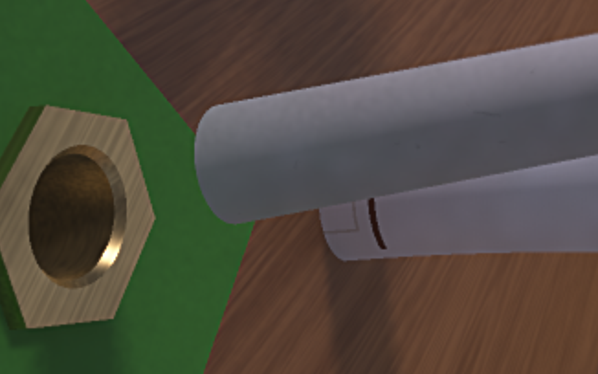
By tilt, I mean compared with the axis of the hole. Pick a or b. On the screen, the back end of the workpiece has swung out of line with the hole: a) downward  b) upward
b
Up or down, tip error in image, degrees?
Down 7°
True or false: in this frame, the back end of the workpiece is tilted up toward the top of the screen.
True
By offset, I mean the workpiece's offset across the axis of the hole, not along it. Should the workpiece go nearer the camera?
Yes
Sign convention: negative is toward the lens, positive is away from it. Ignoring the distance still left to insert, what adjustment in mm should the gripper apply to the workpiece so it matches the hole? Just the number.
-1
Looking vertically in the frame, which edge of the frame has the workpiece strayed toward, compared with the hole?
The top edge
